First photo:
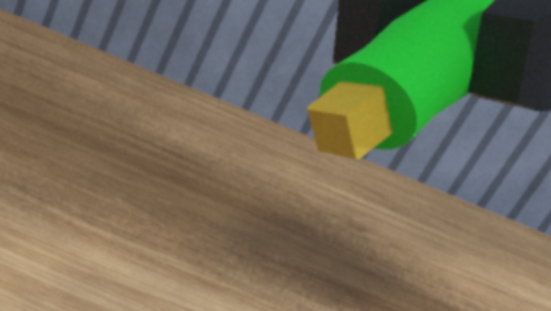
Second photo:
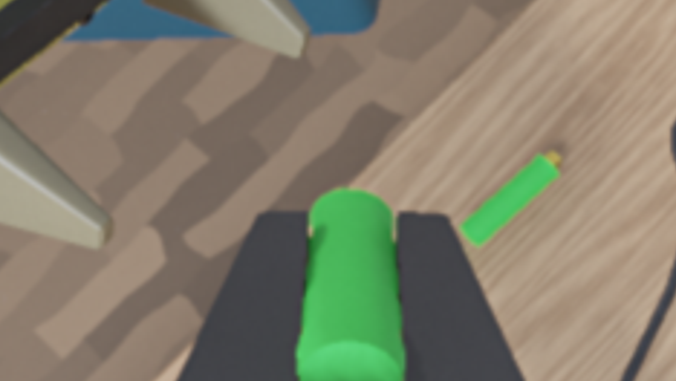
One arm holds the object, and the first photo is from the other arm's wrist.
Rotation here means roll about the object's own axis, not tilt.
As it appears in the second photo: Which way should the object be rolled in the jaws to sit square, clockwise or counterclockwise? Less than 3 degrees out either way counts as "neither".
counterclockwise
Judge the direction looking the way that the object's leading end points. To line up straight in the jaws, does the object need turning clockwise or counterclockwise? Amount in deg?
7 degrees counterclockwise
